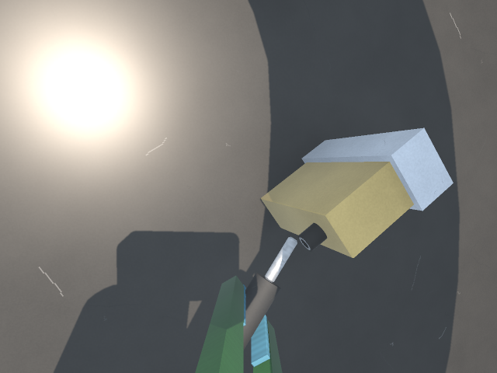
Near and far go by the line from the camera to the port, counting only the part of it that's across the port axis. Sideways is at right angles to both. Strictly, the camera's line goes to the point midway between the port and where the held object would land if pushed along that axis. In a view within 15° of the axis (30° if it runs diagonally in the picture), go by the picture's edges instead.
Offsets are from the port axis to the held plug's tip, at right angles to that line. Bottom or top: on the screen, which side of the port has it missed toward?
top
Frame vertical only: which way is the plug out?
Toward the top
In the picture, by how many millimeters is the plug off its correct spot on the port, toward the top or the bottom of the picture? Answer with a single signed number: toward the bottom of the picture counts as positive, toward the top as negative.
-4 mm
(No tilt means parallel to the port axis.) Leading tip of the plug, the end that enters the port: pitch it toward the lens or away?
Away
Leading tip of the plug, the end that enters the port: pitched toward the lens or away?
Toward the lens
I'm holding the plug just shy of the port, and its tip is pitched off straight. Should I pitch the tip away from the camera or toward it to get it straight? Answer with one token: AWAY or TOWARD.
AWAY
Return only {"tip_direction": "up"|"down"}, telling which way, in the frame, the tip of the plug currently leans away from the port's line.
{"tip_direction": "up"}
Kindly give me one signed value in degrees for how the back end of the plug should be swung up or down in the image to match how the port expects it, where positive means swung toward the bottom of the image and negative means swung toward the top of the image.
-18°
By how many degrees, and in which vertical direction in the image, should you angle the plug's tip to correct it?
18° down
